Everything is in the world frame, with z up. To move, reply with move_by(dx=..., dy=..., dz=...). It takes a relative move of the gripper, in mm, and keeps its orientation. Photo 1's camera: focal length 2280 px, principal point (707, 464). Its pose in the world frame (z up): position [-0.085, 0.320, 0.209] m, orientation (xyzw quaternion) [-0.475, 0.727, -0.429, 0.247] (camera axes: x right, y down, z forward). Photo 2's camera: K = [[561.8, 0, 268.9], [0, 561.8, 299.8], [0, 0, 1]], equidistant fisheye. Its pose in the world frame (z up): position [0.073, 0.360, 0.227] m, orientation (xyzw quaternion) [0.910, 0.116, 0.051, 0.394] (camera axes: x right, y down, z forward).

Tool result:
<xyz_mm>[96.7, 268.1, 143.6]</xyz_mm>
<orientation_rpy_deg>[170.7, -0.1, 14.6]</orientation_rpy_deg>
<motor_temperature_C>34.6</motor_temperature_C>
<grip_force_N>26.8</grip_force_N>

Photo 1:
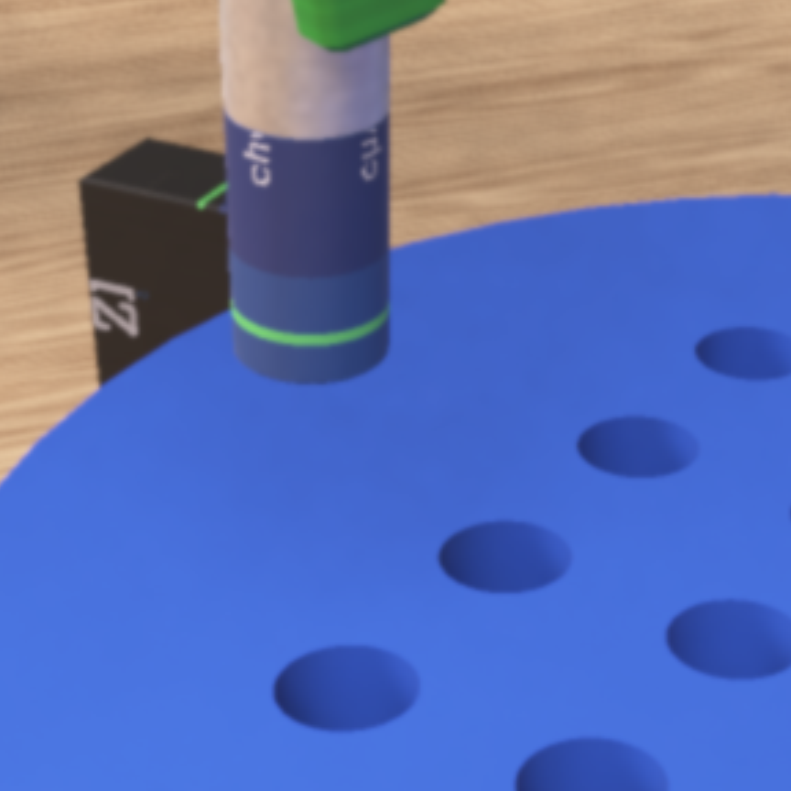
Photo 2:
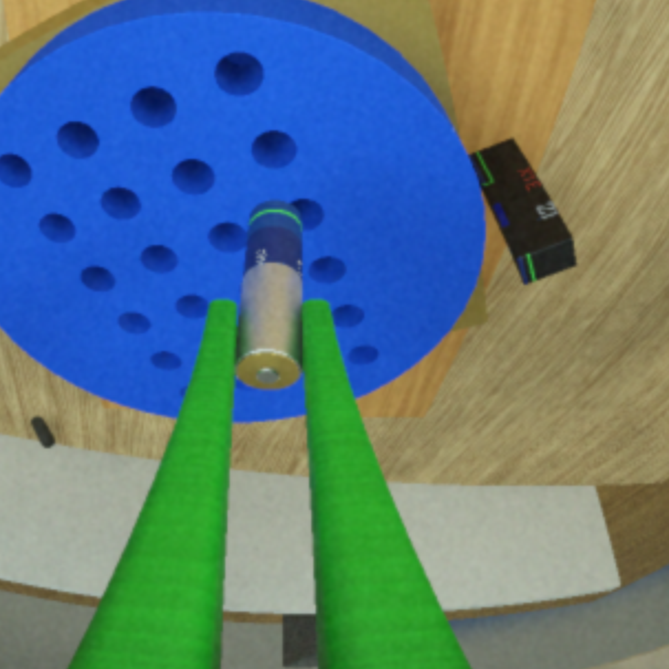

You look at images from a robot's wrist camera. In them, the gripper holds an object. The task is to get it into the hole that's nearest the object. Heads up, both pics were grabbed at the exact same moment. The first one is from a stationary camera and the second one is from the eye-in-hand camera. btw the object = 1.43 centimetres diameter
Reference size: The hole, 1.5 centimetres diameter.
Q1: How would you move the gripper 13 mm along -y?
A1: move_by(dx=0.0, dy=-13.0, dz=0.0)

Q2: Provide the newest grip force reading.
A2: 26.8 N

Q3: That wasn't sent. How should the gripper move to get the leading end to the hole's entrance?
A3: move_by(dx=0.5, dy=-2.2, dz=-39.8)
